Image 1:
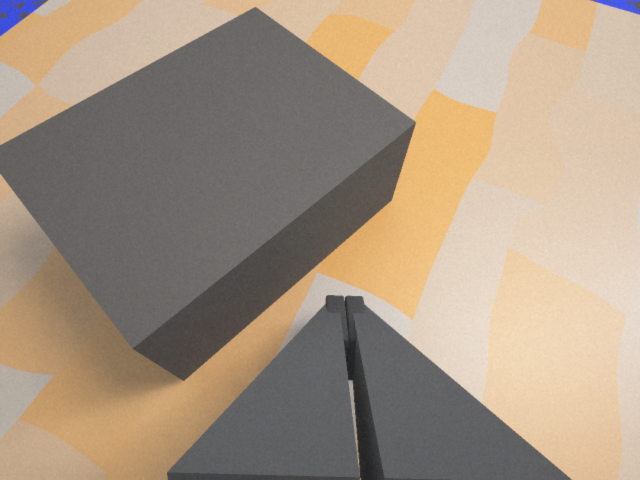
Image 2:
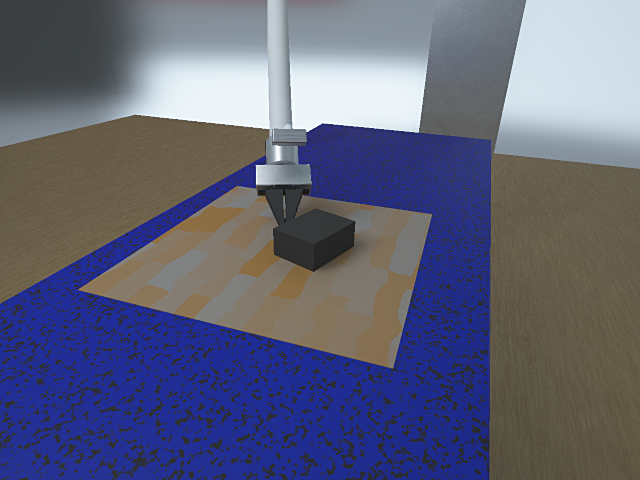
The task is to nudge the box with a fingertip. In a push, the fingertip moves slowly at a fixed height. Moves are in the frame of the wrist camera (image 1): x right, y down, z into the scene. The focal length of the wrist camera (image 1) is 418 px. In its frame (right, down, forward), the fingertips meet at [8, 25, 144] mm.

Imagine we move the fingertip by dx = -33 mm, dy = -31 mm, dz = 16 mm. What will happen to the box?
It slides along with almost no turn.
